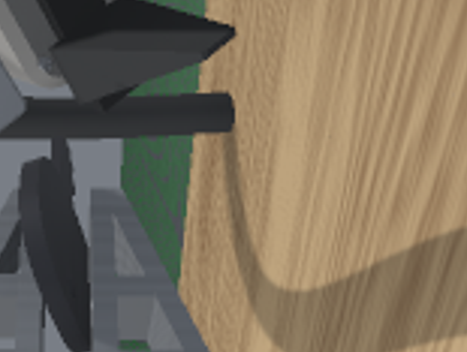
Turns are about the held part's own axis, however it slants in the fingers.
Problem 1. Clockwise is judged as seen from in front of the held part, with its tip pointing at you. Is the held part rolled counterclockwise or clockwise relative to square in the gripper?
clockwise

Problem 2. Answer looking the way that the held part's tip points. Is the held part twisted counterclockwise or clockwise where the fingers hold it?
counterclockwise
